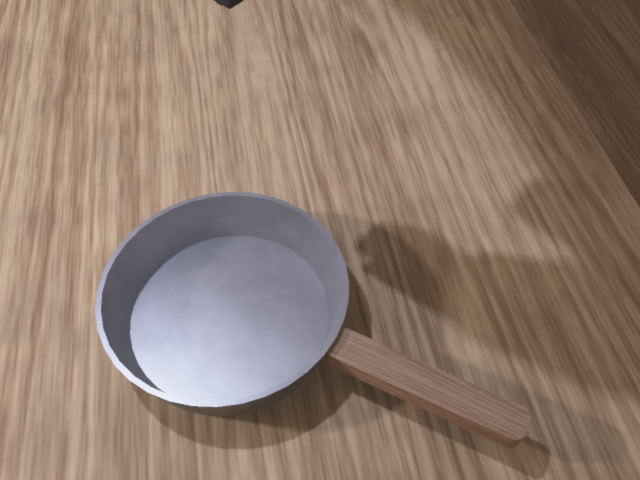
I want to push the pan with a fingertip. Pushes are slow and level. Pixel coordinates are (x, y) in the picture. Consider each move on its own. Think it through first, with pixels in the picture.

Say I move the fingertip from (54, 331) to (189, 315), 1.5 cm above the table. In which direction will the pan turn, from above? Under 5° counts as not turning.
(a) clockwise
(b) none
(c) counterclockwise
Center of mass: (239, 312)
The line of the push goes through the center of mass.
That leaves almost no lever to turn it.
Answer: b

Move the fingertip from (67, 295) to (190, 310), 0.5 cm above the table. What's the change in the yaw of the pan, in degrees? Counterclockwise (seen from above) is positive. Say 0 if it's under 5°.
Center of mass: (239, 312)
Looking along the push, its line passes 0.2 cm left of the center of mass.
That leaves almost no lever to turn it.
Answer: 0

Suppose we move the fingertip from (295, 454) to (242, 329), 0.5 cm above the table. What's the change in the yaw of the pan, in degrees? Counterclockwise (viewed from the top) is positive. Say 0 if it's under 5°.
Center of mass: (239, 312)
Looking along the push, its line passes 0.2 cm left of the center of mass.
That leaves almost no lever to turn it.
Answer: 0
